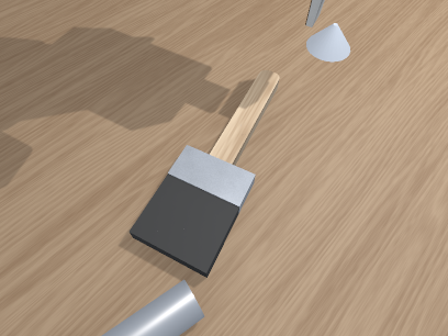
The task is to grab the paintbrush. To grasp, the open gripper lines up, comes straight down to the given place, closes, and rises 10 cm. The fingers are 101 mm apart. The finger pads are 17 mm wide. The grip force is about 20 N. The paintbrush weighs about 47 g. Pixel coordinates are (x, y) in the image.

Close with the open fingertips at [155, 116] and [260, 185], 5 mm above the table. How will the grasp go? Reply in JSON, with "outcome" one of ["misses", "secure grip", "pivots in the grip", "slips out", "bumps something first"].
{"outcome": "secure grip"}
